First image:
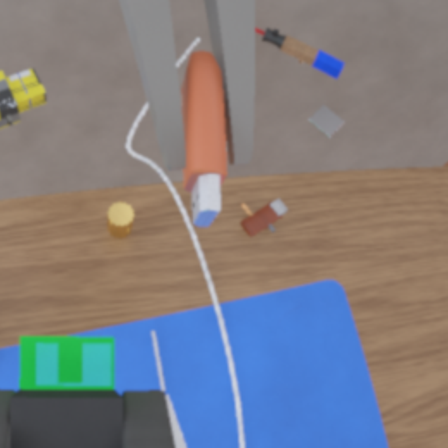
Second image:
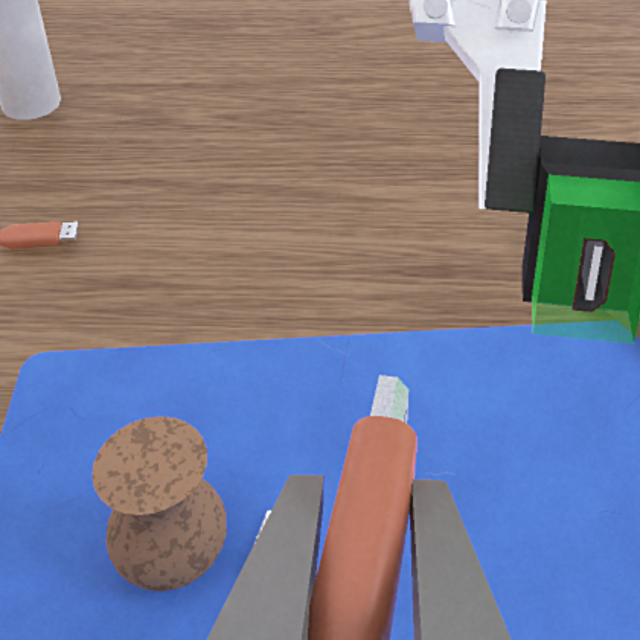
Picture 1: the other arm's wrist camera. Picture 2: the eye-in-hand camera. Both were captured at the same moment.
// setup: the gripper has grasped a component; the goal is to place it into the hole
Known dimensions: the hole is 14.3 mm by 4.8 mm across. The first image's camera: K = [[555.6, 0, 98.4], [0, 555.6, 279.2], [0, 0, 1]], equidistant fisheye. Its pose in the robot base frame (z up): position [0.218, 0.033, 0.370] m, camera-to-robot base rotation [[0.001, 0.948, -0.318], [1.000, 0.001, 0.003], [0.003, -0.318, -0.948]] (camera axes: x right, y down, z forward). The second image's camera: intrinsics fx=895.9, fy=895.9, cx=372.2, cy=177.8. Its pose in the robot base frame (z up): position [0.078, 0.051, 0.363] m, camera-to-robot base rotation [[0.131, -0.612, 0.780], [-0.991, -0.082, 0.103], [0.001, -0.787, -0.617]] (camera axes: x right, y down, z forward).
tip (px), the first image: (205, 218)
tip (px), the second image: (393, 410)
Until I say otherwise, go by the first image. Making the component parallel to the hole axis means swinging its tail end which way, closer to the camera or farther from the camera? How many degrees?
closer, 1.0°
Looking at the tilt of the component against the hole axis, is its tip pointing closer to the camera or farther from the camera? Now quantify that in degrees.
closer, 1.0°
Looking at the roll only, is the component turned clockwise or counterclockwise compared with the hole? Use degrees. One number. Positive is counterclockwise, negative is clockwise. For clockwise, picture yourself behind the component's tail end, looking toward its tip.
0.0
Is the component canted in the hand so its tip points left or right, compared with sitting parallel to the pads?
left
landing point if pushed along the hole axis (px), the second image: (410, 296)
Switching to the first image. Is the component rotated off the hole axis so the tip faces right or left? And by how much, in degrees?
left, 1.8°
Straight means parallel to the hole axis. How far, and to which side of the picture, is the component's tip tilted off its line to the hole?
1.8° to the left
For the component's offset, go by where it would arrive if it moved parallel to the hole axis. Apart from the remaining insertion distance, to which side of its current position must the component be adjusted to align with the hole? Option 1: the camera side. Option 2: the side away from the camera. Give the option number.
1
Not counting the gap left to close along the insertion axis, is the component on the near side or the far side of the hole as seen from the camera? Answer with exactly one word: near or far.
far
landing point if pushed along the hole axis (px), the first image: (209, 341)
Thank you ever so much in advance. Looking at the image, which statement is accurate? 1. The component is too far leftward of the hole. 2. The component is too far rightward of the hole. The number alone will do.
2
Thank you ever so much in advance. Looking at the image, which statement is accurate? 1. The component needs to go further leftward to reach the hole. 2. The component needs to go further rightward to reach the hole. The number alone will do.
1
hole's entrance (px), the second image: (594, 276)
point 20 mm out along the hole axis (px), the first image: (71, 248)
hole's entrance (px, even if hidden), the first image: (70, 340)
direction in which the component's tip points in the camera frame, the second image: [0.16, -0.49, 0.86]
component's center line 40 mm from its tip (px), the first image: (200, 74)
